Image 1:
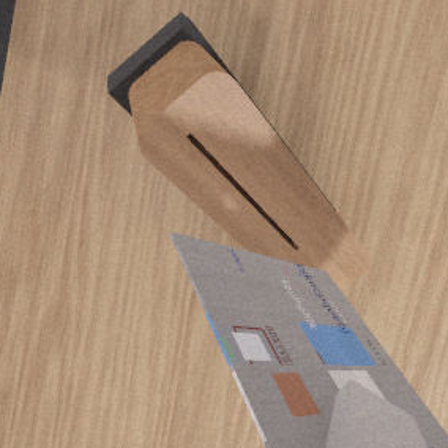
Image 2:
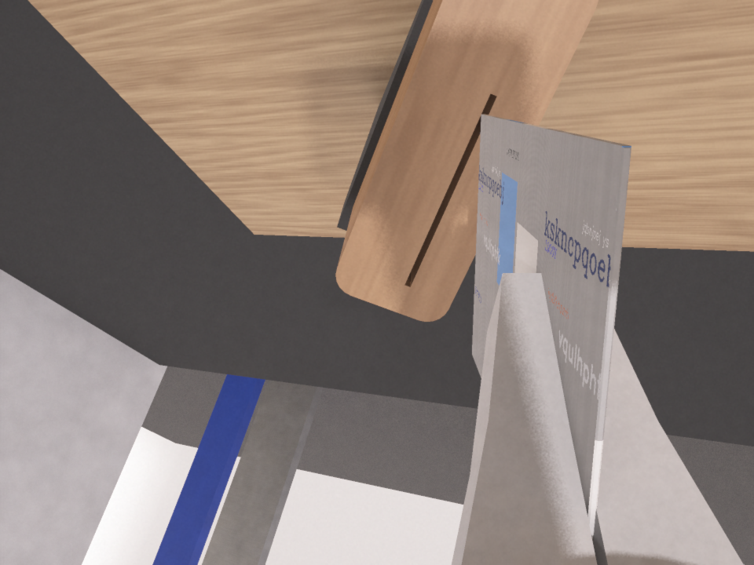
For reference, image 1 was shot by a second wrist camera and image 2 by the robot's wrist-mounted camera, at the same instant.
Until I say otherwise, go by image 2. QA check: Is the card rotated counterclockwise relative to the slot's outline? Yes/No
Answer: Yes
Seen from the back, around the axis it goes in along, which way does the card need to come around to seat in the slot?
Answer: Clockwise
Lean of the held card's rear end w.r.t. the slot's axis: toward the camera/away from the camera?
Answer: toward
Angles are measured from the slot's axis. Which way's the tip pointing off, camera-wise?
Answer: Away from the camera.
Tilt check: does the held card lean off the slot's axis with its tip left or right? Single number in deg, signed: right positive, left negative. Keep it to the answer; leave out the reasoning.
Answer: -6
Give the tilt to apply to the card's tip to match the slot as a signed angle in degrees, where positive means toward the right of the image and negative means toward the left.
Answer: +6°
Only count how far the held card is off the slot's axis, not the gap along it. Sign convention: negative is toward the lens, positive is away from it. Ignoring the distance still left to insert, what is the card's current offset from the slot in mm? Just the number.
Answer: 2.1
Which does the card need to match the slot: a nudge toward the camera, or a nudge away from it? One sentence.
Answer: It needs a nudge toward the camera.
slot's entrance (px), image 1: (250, 200)
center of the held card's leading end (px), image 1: (260, 255)
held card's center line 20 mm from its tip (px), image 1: (291, 304)
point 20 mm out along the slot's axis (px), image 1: (268, 230)
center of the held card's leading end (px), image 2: (478, 239)
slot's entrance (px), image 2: (447, 196)
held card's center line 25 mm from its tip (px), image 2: (498, 267)
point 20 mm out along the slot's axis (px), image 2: (450, 225)
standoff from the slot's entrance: 25.6 mm
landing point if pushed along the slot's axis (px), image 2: (470, 201)
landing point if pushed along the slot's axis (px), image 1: (239, 214)
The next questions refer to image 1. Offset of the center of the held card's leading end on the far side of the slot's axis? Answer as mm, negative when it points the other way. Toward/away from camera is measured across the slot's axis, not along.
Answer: +2.5
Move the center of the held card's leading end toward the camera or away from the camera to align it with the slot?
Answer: toward
